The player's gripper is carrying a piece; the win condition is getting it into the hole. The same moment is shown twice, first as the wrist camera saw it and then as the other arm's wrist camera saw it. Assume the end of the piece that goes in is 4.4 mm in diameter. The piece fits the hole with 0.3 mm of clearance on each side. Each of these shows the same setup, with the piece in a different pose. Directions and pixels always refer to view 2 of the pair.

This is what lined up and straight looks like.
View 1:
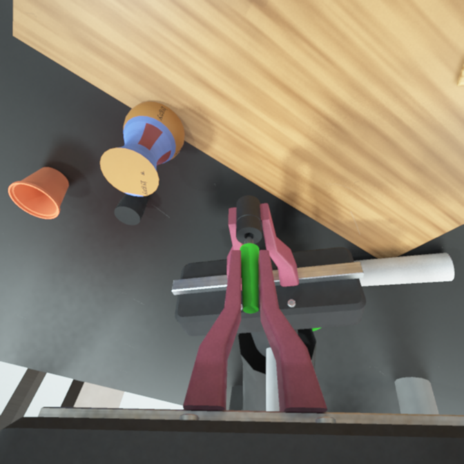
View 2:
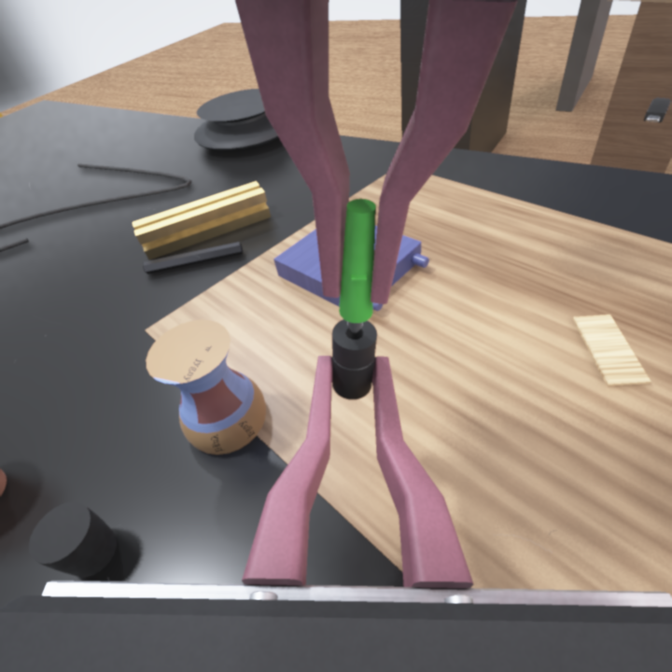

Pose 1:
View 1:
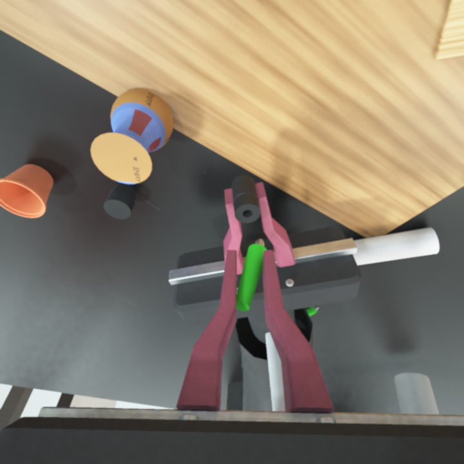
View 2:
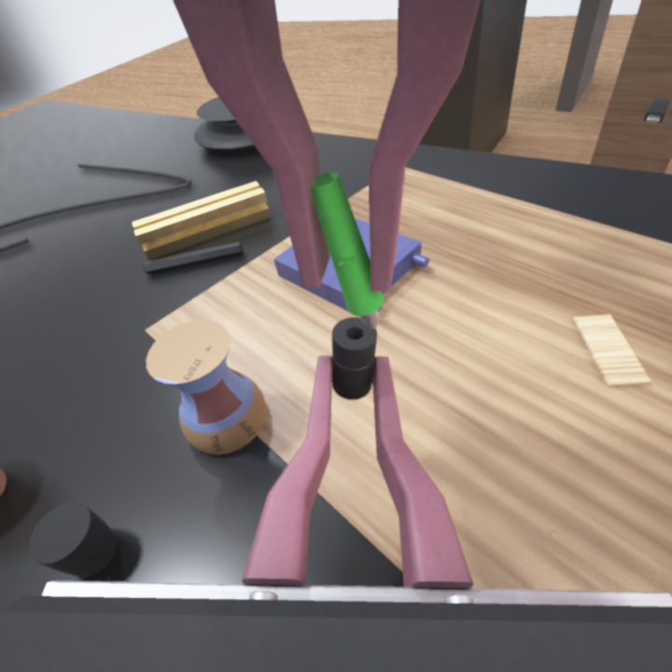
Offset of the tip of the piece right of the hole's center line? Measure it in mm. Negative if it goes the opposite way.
4.7
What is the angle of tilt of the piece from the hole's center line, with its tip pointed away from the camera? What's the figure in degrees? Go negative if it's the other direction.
-5
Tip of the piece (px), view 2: (373, 326)
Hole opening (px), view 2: (354, 333)

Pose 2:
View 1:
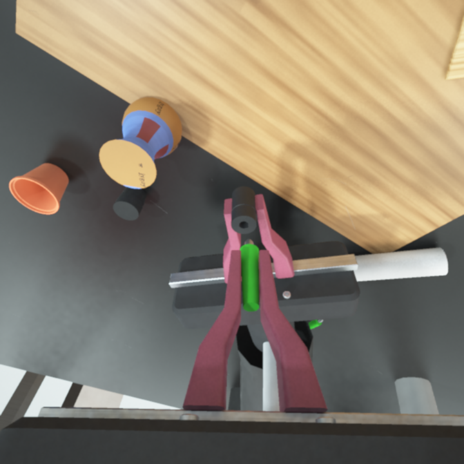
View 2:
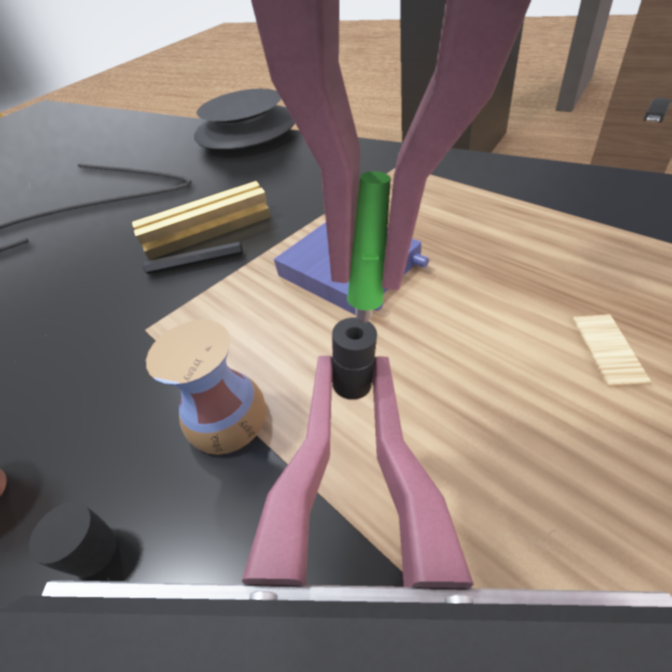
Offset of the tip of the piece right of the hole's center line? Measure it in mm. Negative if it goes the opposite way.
2.1
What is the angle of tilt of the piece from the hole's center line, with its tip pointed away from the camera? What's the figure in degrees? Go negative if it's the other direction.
-4
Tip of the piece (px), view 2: (363, 320)
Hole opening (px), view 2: (354, 333)
